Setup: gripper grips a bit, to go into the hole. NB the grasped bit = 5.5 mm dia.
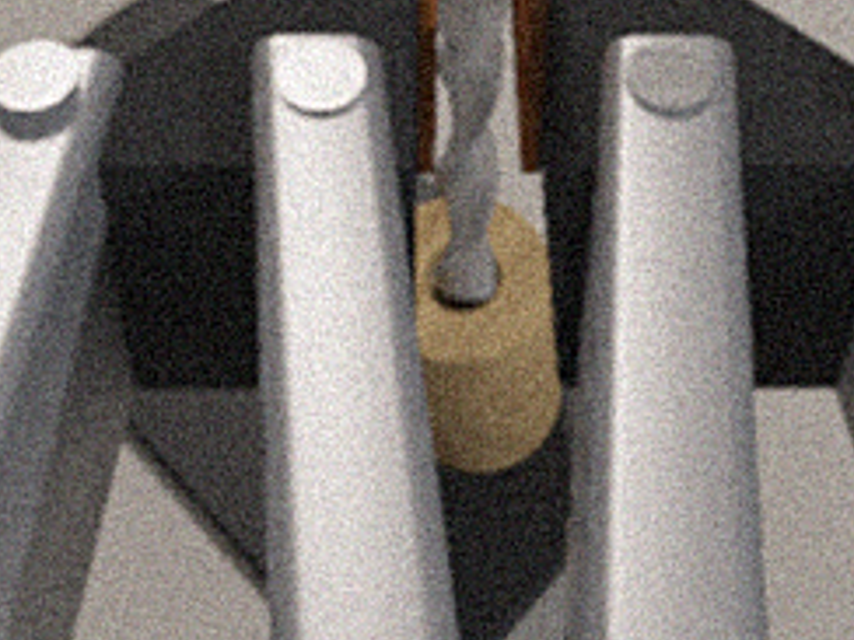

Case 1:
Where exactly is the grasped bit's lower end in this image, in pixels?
x=462, y=285
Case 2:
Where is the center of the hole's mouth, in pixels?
x=462, y=276
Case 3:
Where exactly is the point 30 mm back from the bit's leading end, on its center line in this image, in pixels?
x=469, y=48
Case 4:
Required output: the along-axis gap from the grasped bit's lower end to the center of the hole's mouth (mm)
6 mm
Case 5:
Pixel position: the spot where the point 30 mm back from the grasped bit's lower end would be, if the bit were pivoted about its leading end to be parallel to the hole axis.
x=435, y=87
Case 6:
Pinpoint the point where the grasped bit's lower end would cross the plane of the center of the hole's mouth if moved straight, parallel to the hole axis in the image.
x=467, y=320
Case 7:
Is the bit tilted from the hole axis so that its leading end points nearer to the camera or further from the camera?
Nearer
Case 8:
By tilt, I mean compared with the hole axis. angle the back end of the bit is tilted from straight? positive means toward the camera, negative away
-6.2°
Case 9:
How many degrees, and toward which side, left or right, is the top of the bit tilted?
5.7 degrees, right
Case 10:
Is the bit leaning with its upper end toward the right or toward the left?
Its upper end is leaning toward the right.
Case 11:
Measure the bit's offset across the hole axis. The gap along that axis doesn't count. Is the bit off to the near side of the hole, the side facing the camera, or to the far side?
near
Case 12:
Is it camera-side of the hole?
Yes.
